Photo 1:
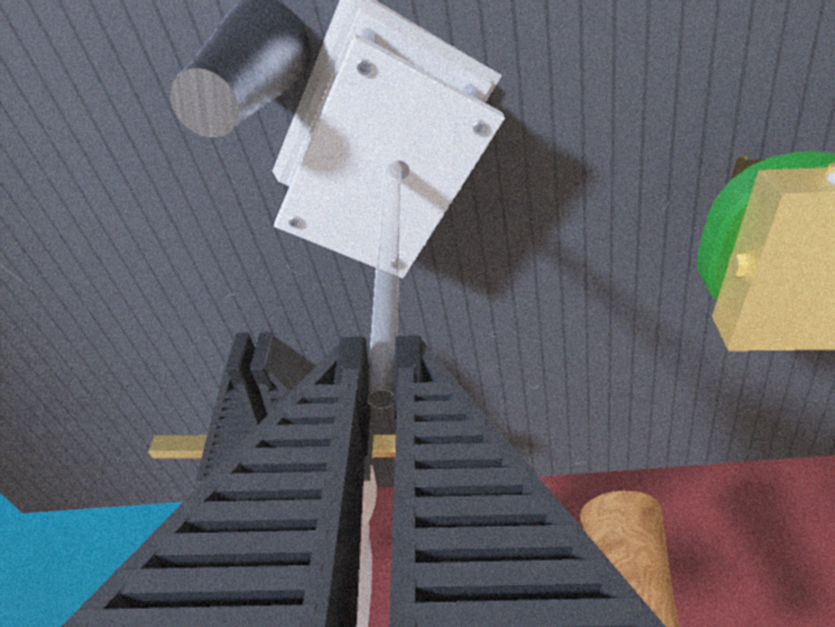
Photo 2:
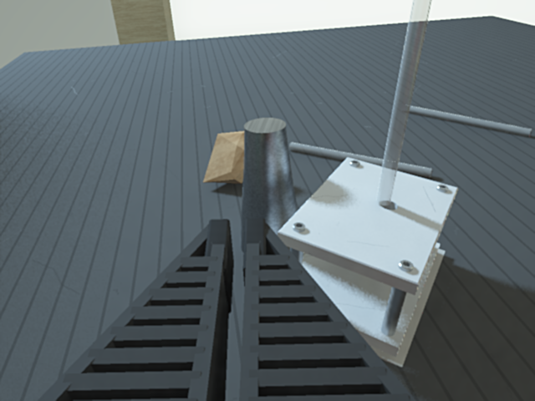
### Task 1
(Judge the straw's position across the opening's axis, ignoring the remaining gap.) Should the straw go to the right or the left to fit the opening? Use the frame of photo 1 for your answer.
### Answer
It should go to the right.
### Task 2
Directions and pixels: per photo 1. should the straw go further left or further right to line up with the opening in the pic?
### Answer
further right
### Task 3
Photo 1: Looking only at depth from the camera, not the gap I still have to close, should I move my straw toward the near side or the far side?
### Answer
Toward the far side.
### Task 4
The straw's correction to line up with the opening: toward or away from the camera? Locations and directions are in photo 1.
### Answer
Away
